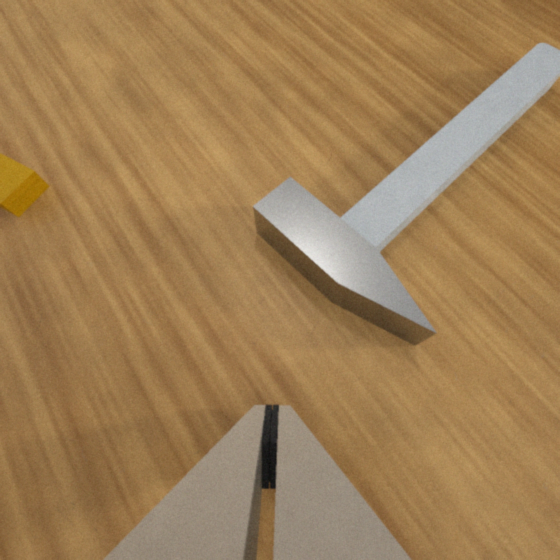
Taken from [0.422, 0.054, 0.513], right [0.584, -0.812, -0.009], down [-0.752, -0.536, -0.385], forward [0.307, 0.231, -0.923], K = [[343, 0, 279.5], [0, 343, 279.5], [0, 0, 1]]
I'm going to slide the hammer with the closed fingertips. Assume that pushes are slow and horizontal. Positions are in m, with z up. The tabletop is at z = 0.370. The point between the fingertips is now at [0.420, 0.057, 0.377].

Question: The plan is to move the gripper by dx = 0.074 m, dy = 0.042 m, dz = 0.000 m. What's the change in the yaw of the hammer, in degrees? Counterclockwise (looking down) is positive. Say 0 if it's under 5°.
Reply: -21
